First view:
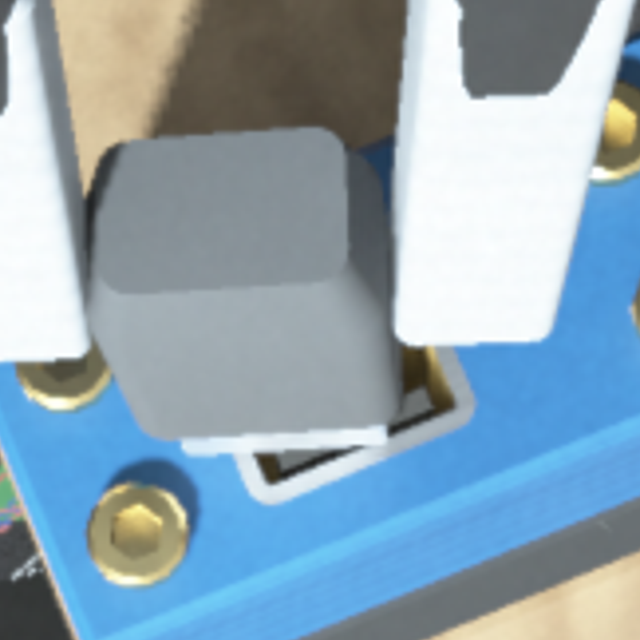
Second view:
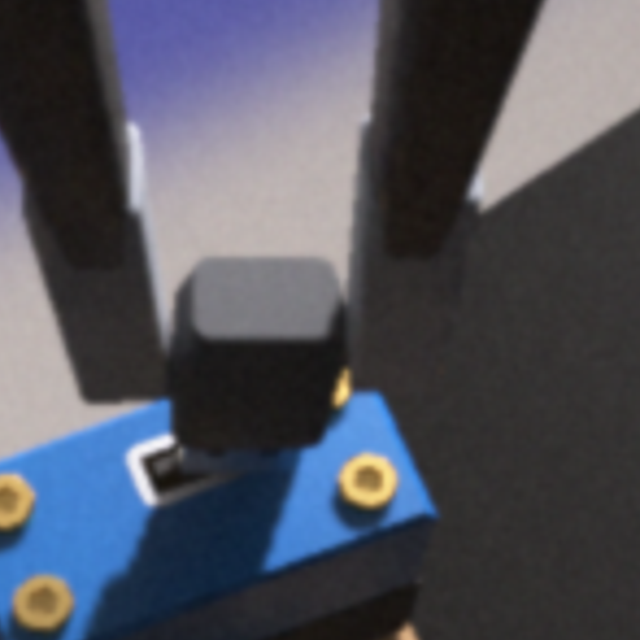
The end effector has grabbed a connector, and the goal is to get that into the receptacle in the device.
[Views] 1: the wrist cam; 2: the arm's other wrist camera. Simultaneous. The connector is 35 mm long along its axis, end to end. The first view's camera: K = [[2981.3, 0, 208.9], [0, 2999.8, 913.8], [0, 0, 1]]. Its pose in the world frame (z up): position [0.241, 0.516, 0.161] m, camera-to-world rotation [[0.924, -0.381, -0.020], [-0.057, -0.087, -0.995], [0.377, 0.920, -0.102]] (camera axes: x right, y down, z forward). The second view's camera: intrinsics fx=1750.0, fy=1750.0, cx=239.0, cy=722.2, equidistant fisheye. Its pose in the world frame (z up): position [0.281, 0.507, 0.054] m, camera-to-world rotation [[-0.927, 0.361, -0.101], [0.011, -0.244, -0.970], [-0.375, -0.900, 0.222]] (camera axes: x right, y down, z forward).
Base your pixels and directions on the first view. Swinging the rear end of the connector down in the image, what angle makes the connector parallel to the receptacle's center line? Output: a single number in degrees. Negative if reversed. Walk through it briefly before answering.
Tip at [285, 413]
30 mm back along its center line: [232, 247]
If it were straight, that would be at [265, 258]
The difference has a component of 12.4 px up in the image
At about 20.01 px/mm, that's 12.4 / 20.01 = 0.6 mm
Its rear end leans asin(0.6 / 30) = 1° that way, so its tip points down in the image
Answer: 1
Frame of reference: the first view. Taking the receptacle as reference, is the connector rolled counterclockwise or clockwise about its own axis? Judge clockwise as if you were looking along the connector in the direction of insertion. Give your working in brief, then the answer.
Across its tip, its midline runs from [184, 419] to [386, 407]
Matched to the receptacle, that would run from [191, 454] to [379, 373]
So it's rolled about 20° clockwise
Answer: clockwise
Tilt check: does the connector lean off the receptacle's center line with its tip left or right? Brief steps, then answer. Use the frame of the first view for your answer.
Tip at [285, 413]
30 mm back along its center line: [232, 247]
If it were straight, that would be at [265, 258]
The difference has a component of 33.3 px left
At about 20.34 px/mm, that's 33.3 / 20.34 = 1.6 mm
Its rear end leans asin(1.6 / 30) = 3° that way, so its tip points right
Answer: right
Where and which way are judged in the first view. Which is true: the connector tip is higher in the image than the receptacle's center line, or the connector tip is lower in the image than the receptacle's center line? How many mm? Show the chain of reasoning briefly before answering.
Tip at [285, 413], receptacle at [347, 411]
Gap along the axis ≈ 0.5 mm
Pushed straight in, it lands at [285, 415]
Its miss has a component of 3.2 px down in the image
Scale that way ≈ 16.68 px/mm
Offset = 3.2 / 16.68 = 0.2 mm
Answer: 0.2 mm lower
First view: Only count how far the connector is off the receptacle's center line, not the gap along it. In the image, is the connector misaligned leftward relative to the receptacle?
Yes
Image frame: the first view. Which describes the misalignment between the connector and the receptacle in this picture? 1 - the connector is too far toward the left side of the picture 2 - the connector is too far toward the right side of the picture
1
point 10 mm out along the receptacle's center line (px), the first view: [345, 366]
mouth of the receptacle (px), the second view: [202, 456]
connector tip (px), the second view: [238, 452]
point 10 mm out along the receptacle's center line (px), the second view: [201, 416]
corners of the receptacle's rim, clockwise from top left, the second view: [137, 457], [249, 416], [267, 455], [154, 497]
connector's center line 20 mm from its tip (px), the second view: [252, 371]
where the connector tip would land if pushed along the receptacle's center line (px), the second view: [238, 454]
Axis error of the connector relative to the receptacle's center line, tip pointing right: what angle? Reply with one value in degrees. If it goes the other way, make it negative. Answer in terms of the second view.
-3
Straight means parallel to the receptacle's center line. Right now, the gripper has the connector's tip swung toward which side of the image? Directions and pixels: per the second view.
Left
